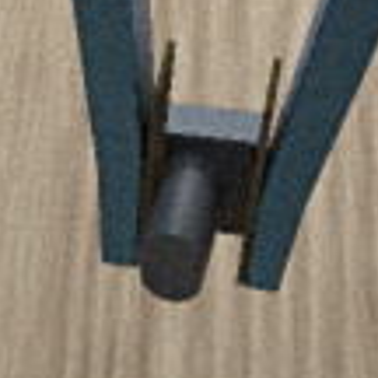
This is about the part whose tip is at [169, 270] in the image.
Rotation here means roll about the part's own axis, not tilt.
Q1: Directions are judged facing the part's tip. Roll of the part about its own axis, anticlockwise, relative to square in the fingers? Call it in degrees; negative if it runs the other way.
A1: 7
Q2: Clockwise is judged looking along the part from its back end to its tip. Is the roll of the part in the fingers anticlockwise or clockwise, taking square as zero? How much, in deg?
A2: clockwise, 7°
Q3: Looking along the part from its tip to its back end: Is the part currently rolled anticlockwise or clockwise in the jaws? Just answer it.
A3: anticlockwise
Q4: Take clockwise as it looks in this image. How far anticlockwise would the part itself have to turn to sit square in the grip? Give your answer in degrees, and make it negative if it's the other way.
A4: -7
